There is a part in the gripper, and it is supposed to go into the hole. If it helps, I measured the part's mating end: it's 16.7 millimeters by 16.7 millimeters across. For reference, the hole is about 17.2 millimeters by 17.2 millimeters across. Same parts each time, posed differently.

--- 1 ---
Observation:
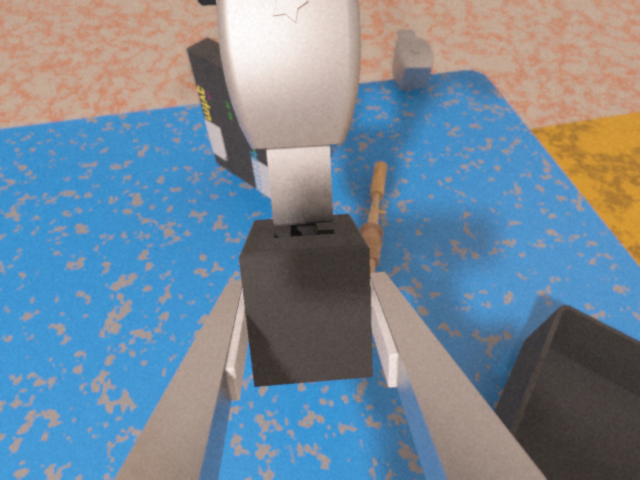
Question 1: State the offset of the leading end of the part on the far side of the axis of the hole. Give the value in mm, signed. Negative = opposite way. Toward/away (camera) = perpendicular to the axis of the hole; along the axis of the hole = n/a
0.0

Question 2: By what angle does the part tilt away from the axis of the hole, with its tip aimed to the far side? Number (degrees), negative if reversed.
0

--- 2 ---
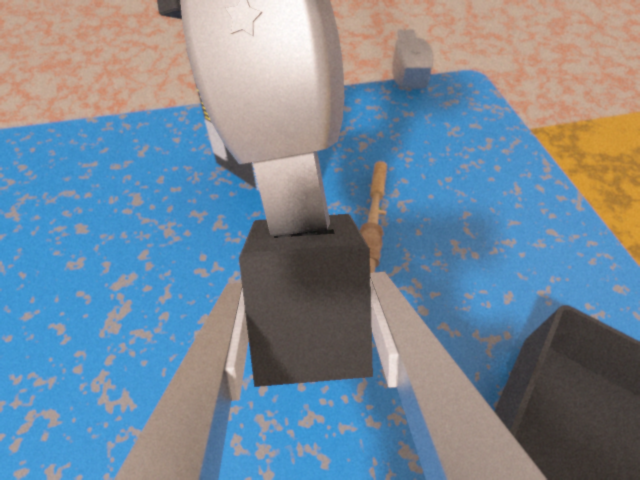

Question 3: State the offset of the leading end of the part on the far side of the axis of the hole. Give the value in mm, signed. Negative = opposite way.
-1.6

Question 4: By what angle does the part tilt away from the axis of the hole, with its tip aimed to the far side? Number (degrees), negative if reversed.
0

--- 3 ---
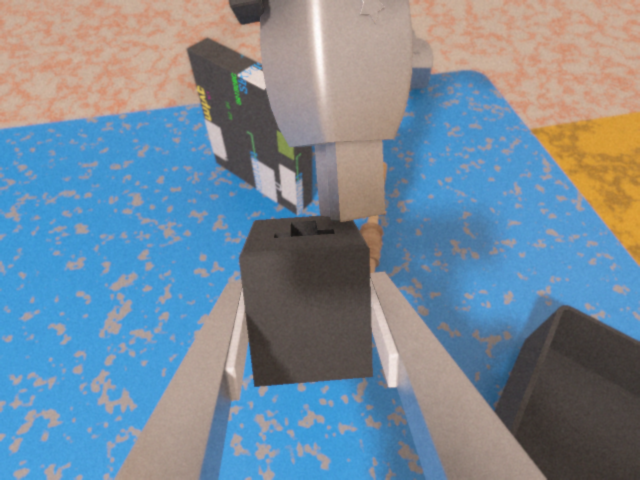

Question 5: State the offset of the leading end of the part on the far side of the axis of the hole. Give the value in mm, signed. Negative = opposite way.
1.4

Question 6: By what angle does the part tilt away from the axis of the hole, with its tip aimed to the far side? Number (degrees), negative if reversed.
-5

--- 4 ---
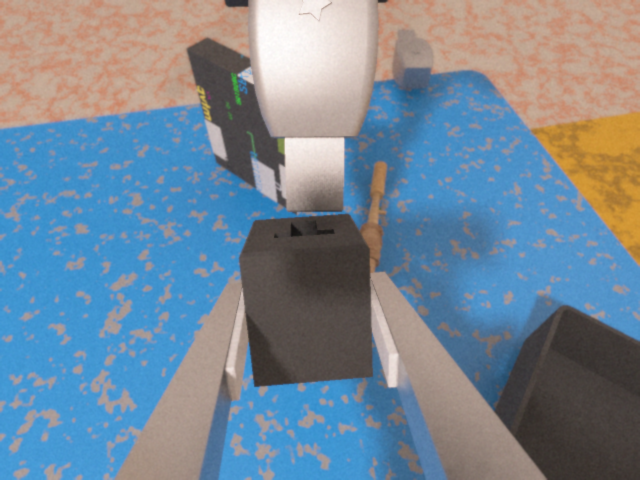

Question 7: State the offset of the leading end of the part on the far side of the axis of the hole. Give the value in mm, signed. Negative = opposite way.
6.5

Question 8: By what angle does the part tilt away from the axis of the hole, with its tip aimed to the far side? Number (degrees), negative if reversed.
-4

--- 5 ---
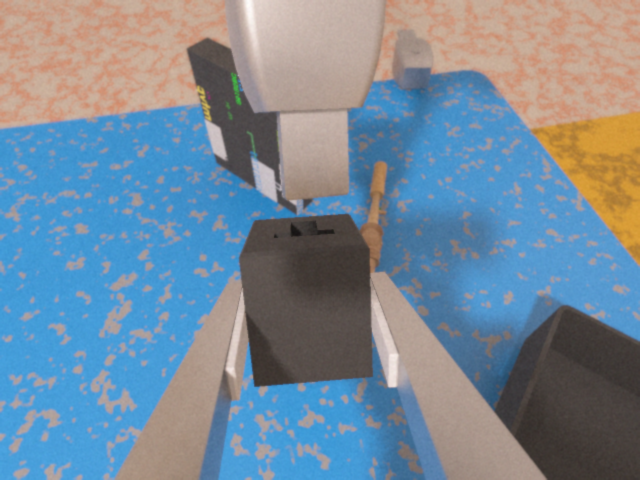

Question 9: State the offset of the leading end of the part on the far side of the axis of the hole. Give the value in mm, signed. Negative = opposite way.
-8.2

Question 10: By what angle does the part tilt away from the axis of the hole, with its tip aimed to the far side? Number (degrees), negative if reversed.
1

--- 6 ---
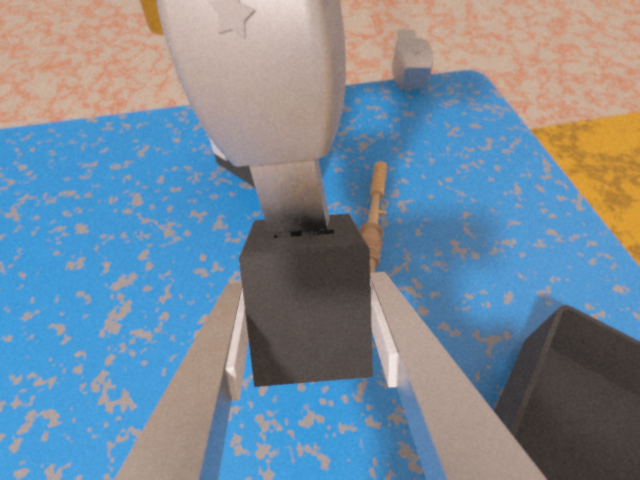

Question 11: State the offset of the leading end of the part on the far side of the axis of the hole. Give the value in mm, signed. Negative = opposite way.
-3.7

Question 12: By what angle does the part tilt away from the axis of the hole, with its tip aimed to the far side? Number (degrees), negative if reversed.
16

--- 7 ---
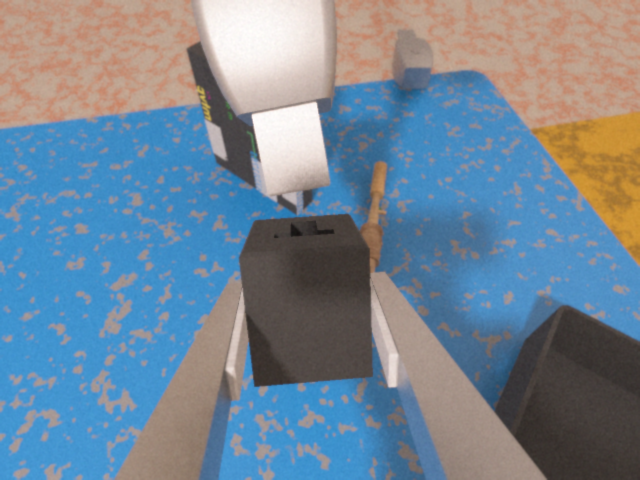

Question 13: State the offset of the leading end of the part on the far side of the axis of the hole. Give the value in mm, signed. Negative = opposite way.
-4.5

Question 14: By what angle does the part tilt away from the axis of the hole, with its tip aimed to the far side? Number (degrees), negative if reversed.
-9
